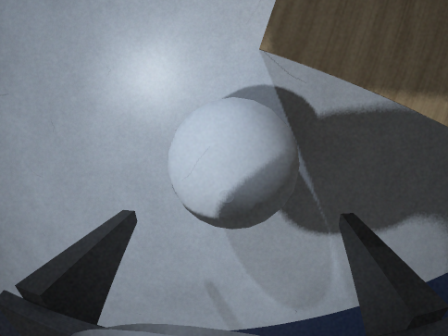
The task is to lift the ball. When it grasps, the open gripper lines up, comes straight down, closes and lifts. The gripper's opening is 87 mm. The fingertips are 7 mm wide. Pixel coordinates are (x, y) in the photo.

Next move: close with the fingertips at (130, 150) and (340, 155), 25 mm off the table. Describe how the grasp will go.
It's held firmly, and lifts cleanly.
